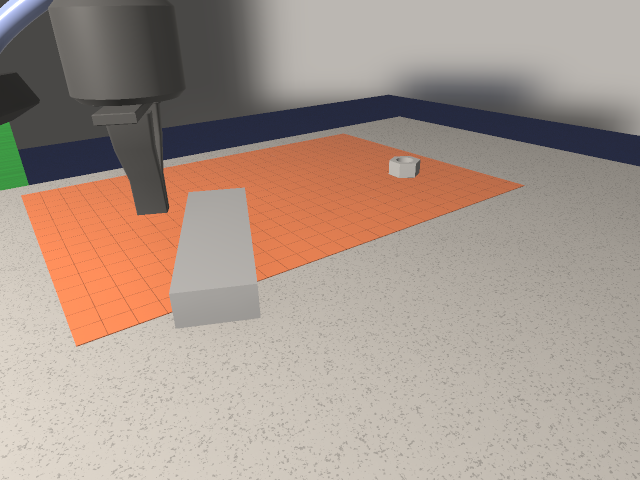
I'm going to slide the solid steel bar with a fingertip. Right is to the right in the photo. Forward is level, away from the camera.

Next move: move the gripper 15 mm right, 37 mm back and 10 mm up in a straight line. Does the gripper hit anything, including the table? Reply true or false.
false
